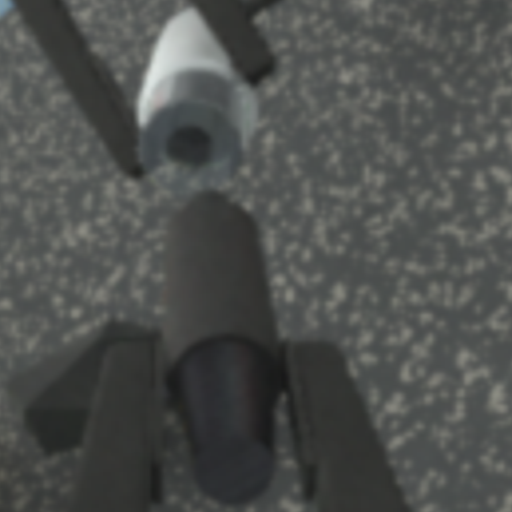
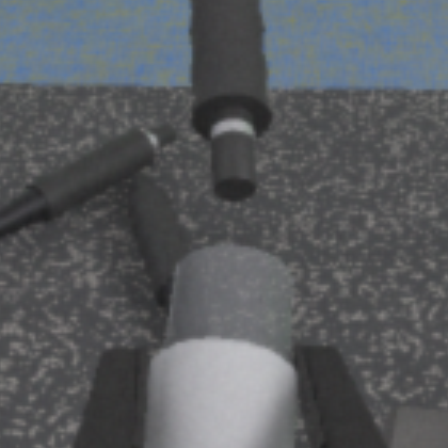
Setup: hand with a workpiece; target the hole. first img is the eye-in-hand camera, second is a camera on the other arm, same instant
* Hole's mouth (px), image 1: (190, 149)
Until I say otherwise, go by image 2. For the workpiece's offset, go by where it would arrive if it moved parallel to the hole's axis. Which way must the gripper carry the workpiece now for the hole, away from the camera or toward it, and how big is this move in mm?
Toward the camera, 4 mm.
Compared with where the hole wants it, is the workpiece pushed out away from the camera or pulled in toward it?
Pushed out
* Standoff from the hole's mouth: 1.7 cm
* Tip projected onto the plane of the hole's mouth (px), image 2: (223, 290)
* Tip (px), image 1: (208, 210)
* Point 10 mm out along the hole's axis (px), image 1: (185, 174)
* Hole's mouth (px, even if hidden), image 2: (234, 275)
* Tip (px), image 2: (234, 189)
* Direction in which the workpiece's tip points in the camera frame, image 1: [0.01, -0.15, 0.99]
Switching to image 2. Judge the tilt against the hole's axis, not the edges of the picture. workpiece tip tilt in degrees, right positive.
7.3
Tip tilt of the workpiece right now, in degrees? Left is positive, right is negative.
-7.3°
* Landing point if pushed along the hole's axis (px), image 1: (215, 164)
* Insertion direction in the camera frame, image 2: [-0.11, 0.73, -0.67]
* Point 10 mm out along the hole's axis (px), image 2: (241, 214)
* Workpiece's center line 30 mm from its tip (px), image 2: (227, 38)
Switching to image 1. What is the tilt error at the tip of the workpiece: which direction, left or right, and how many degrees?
Left, 4.4°
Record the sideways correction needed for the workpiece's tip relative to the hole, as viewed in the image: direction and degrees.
Right, 4.4°
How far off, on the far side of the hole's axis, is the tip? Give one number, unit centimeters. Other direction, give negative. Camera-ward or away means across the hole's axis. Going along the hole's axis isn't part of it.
0.2
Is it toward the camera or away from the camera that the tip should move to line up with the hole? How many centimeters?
Toward, 0.2 cm
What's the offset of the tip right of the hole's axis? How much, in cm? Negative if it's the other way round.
0.4
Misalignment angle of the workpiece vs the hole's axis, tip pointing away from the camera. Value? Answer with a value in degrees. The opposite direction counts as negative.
5.9
